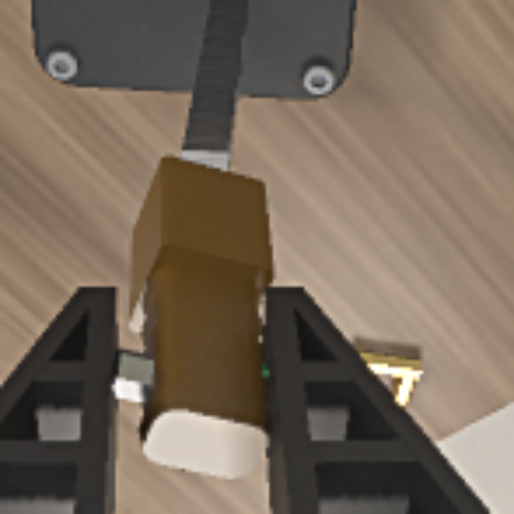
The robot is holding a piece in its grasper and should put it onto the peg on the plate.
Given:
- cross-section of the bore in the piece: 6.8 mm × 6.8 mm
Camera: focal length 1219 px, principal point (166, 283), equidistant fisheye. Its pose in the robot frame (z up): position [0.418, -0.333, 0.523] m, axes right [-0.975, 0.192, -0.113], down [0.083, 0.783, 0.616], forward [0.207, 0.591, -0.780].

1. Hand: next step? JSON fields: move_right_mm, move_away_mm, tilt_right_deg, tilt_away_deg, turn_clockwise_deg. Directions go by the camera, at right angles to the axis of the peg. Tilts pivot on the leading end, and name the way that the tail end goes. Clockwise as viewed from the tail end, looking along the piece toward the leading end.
{"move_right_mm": 0.1, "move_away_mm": 1.4, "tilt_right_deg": -7, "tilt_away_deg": -1, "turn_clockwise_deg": -18}
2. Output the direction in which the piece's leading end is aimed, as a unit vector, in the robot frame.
[0.11, -0.05, -0.99]
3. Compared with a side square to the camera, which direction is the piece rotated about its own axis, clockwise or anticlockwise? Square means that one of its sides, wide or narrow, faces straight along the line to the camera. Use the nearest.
clockwise
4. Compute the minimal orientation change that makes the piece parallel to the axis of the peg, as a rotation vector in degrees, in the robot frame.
[3, 6, 0]
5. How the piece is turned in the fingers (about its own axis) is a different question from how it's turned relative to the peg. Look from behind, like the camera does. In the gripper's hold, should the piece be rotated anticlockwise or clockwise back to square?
It should be rotated anticlockwise by 18 degrees.
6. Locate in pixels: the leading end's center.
(197, 208)
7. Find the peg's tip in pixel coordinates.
(204, 170)
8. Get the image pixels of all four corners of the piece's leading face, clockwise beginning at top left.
(162, 152), (267, 180), (230, 261), (130, 236)
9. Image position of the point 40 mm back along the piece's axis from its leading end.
(205, 440)
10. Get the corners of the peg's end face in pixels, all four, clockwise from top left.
(181, 149), (228, 152), (227, 191), (181, 188)
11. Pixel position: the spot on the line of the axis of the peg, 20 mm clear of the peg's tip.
(190, 259)
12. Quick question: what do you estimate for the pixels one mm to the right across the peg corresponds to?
7.4
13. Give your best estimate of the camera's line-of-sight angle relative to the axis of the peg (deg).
33 degrees
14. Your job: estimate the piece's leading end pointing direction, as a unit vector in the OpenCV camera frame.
[0.00, -0.64, 0.77]
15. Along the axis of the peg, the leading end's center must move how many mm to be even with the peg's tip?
11.1 mm
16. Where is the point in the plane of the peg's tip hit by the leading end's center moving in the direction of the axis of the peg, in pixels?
(205, 162)
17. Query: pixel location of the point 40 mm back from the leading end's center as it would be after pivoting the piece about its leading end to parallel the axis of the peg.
(161, 431)
